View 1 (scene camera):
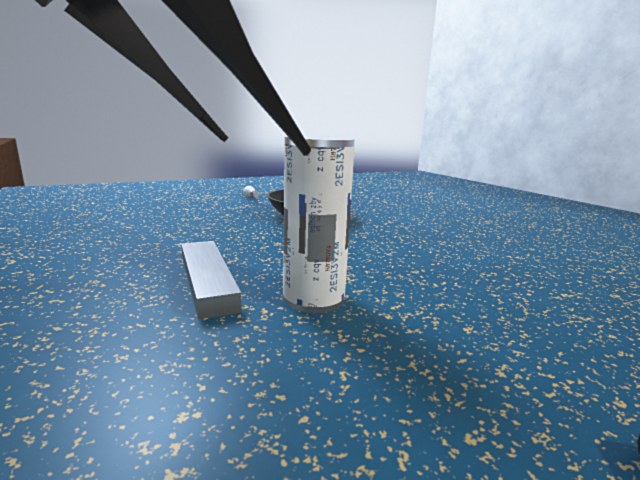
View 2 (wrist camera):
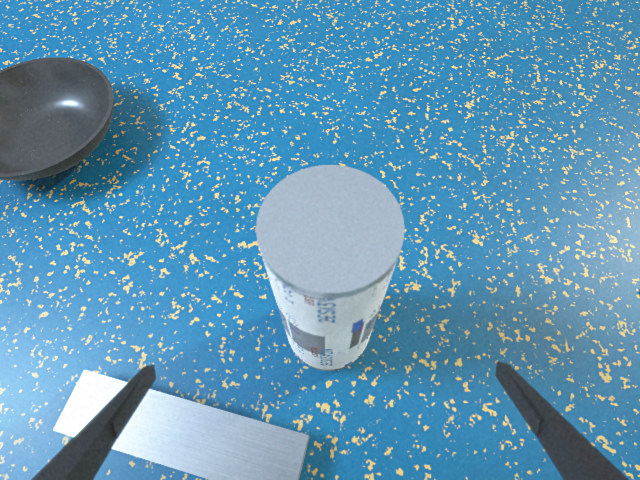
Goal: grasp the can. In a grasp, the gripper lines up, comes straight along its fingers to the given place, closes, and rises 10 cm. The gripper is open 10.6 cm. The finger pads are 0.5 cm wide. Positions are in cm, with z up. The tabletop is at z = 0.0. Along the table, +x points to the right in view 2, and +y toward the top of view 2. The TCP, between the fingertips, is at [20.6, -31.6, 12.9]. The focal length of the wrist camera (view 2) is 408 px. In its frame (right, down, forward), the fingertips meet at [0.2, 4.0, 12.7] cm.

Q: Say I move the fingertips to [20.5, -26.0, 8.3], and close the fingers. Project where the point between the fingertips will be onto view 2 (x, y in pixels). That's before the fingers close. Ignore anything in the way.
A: [321, 268]

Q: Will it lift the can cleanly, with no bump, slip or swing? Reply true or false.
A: true
